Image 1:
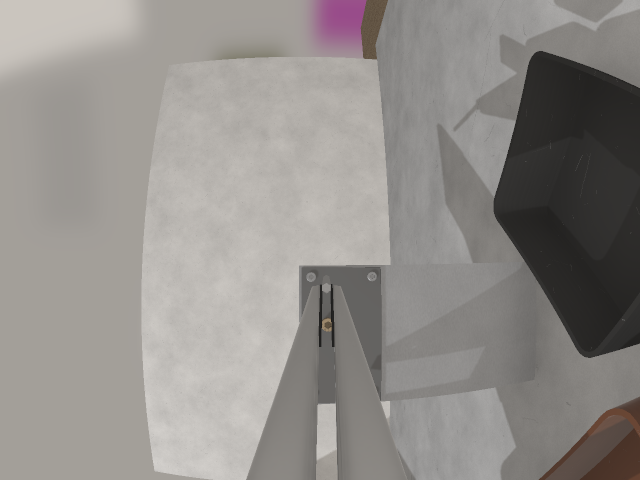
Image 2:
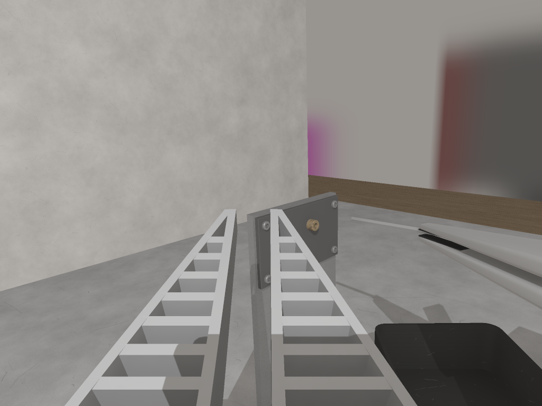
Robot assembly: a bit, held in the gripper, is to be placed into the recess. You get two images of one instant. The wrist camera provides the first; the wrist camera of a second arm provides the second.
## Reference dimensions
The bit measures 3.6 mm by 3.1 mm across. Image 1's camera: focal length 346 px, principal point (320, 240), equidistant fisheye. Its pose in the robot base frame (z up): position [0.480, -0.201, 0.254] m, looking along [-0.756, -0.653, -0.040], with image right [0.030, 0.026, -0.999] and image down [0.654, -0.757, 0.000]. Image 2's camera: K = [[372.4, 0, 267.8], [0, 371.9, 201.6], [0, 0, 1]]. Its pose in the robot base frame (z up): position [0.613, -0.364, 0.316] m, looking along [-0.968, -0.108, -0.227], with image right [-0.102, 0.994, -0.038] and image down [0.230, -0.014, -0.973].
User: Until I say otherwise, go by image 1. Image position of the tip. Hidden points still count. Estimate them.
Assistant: (326, 278)
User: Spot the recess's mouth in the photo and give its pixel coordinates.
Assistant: (328, 324)
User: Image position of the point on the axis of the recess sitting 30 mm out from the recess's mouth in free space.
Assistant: (332, 330)
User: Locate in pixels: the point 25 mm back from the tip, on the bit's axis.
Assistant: (326, 280)
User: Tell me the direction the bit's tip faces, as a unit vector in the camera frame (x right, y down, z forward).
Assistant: [0.02, 0.06, 1.00]
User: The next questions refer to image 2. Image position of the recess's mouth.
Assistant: (315, 225)
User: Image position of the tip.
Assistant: (352, 218)
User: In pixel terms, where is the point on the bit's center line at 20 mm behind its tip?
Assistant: (376, 222)
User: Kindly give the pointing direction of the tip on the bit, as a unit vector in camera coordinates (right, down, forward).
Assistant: [-0.62, -0.10, 0.78]
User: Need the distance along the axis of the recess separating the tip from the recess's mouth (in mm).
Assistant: 11.8
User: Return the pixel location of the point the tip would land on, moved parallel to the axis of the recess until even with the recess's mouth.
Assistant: (338, 215)
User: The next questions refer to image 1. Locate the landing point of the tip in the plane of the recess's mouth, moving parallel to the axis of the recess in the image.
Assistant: (325, 279)
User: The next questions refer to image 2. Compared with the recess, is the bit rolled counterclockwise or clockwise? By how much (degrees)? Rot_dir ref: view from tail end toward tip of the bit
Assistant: Can't tell exactly from this view: somewhere between 7 deg clockwise and 30 deg counterclockwise. I'd look again from closer, or from another side.
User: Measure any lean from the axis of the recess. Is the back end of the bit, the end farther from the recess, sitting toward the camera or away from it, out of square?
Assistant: Toward the camera
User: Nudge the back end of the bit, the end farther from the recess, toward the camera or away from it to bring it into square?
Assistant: Away from it
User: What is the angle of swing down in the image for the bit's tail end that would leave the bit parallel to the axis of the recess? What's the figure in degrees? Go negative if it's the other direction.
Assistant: 1
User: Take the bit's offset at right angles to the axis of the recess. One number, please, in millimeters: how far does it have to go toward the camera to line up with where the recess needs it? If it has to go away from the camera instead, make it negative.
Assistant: +23.6 mm
